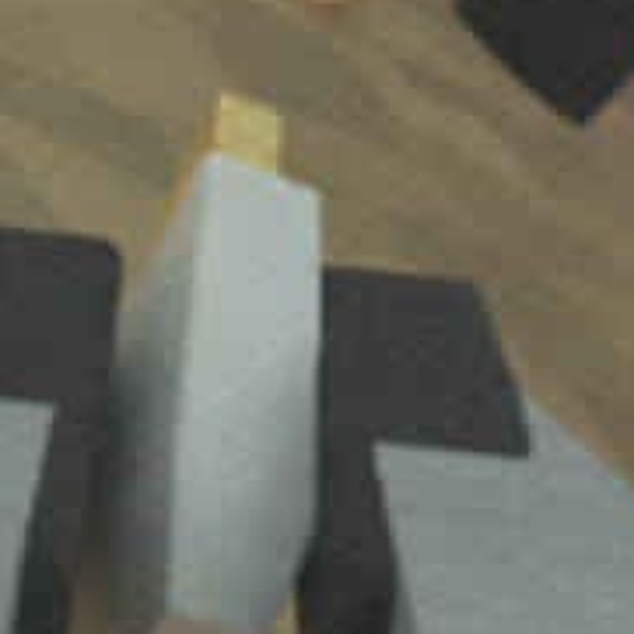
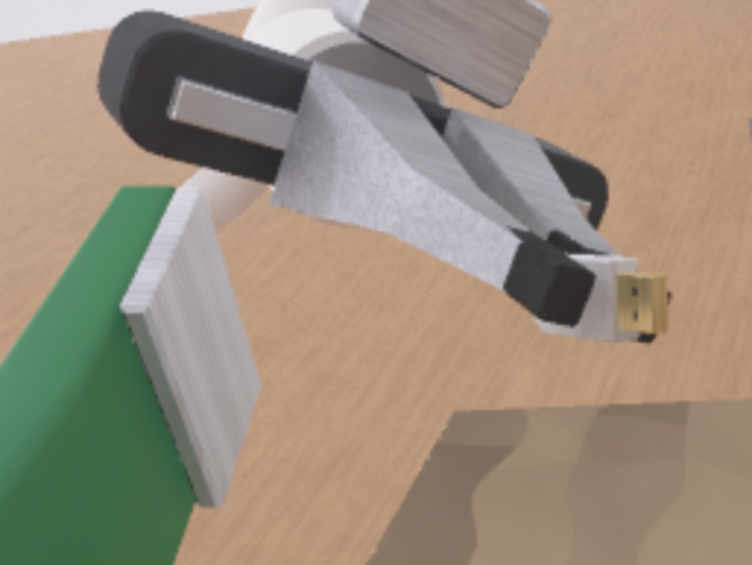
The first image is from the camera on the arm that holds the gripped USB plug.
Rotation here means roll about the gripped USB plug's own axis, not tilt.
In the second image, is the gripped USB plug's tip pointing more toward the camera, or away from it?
toward
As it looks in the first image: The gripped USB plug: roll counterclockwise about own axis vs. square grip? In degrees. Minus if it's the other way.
-16.9
